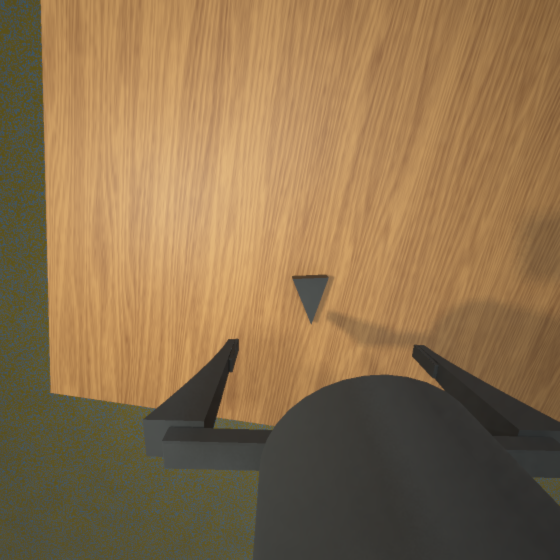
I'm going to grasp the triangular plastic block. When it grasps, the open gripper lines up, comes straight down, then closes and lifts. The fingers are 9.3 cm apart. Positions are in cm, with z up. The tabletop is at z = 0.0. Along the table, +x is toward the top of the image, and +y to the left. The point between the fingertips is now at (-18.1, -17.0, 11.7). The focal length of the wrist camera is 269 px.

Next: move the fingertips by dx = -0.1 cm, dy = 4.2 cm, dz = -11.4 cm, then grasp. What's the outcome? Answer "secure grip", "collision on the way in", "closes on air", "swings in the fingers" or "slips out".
collision on the way in
